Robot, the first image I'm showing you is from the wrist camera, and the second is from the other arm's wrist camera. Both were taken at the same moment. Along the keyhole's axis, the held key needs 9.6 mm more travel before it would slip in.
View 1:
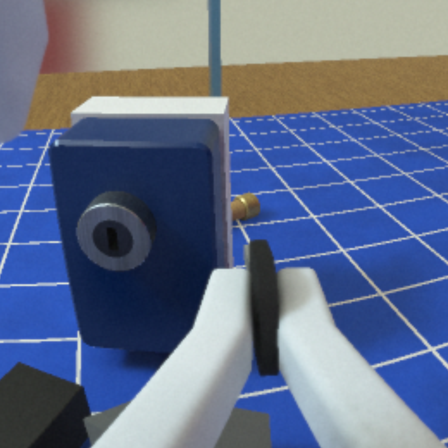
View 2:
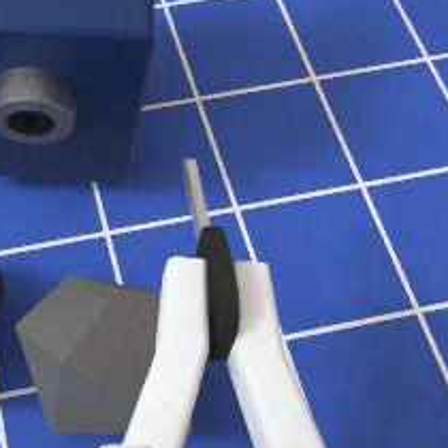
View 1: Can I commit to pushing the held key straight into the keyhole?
Not yet. Swing the held key's tail end 15 degrees farther from the camera, pivoting on its tip. Move the held key 40 mm left and 15 mm farther from the camera. Then slide it straight in.
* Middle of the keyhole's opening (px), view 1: [112, 239]
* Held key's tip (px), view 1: [248, 254]
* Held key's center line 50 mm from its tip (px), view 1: [267, 324]
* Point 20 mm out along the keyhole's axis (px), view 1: [94, 272]
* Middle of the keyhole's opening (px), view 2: [30, 123]
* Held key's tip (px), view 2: [187, 160]
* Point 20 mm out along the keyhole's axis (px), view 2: [24, 188]
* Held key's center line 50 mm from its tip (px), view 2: [222, 330]
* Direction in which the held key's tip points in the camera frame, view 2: [-0.03, -0.72, 0.69]
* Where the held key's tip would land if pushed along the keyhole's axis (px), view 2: [186, 129]
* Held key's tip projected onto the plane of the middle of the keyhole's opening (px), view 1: [248, 238]

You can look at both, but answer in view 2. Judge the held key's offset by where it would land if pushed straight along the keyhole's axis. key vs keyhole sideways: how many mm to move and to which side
42 mm, left
